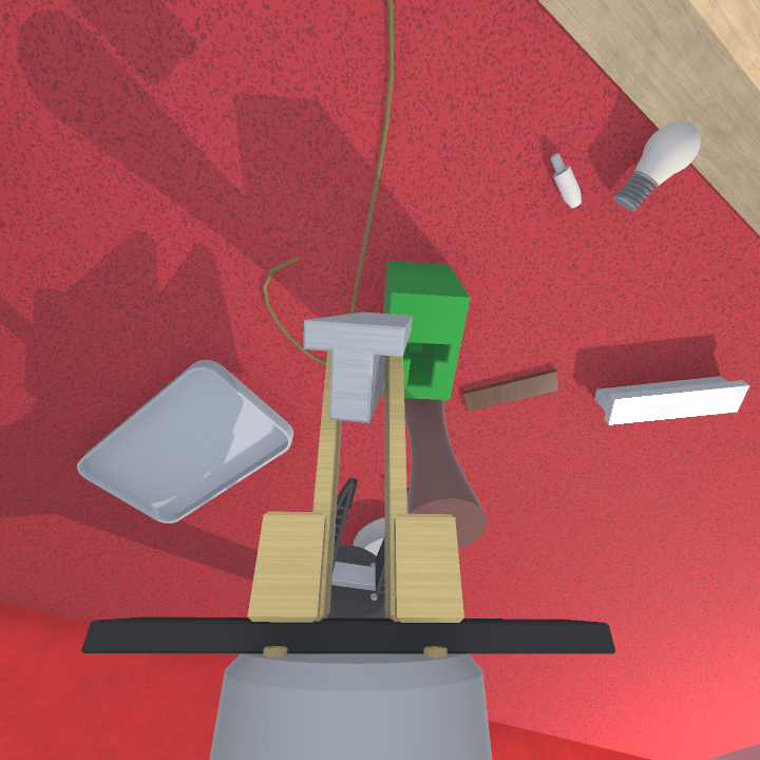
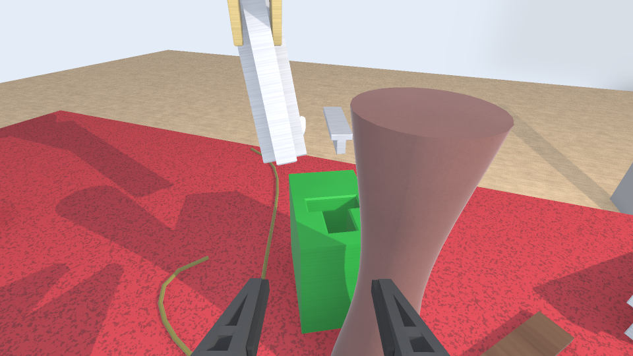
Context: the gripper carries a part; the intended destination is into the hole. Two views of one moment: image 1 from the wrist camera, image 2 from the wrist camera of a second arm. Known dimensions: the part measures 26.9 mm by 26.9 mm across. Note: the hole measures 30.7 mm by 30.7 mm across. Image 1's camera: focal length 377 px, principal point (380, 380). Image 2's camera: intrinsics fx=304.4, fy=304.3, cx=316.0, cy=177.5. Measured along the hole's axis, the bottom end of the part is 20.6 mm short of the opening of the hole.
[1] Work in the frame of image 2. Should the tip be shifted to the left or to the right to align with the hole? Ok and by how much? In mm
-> 29.4 mm right
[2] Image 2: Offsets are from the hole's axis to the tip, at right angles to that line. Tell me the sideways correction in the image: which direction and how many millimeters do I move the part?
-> Right, 29.4 mm
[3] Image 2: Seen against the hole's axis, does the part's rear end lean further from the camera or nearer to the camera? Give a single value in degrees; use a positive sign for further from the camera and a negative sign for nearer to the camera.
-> 19
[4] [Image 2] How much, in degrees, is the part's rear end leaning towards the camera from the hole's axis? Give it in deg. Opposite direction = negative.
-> -19
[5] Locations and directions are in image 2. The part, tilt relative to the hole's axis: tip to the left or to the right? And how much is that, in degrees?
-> 11° right
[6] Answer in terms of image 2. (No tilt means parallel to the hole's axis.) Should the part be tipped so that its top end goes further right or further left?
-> right
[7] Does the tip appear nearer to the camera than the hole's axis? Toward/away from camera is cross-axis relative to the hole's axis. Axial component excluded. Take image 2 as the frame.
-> No
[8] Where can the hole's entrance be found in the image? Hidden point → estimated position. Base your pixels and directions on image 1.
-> (421, 365)
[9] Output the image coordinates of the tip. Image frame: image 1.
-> (385, 338)
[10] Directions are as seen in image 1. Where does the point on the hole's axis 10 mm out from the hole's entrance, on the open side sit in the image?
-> (423, 373)
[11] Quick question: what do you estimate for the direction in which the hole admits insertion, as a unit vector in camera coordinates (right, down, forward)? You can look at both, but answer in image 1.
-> [-0.02, -0.53, 0.85]
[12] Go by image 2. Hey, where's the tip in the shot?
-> (286, 160)
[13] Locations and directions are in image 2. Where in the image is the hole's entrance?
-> (336, 212)
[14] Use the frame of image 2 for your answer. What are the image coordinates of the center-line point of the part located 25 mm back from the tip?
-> (277, 118)
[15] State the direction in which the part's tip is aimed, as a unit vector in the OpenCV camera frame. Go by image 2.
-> [0.18, 0.96, 0.22]
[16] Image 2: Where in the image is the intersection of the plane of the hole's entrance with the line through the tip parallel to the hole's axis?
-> (287, 189)
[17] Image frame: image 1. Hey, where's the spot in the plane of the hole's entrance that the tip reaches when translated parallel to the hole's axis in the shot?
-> (384, 323)
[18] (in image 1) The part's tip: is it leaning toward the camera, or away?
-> away
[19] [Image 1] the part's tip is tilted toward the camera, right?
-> no
